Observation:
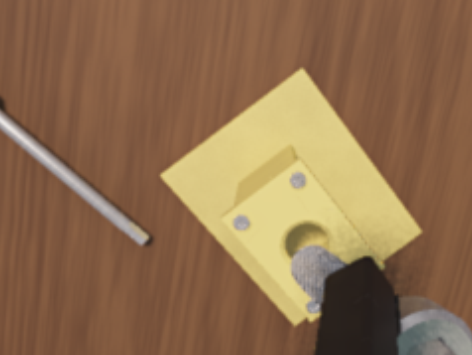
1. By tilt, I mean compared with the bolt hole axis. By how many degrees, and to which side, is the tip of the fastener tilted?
12° to the left
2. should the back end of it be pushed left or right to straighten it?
left
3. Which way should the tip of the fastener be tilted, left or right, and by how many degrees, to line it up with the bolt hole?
Right, 12 degrees
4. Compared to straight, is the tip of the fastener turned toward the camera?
No
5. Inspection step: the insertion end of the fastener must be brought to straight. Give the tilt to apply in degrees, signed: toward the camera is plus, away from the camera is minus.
5°
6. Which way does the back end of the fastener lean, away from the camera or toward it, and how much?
Toward the camera, 5 degrees.
